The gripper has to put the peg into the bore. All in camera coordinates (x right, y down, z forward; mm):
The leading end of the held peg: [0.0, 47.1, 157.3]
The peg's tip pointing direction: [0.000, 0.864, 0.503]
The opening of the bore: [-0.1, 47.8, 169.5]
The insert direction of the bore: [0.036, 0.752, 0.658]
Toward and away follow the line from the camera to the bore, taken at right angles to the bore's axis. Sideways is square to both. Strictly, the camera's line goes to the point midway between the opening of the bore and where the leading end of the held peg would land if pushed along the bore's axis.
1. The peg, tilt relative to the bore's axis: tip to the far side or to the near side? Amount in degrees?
10.9° to the near side

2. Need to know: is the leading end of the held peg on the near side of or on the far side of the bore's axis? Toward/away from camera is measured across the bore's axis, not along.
near side

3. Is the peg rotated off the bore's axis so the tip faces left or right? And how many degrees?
2.6° left
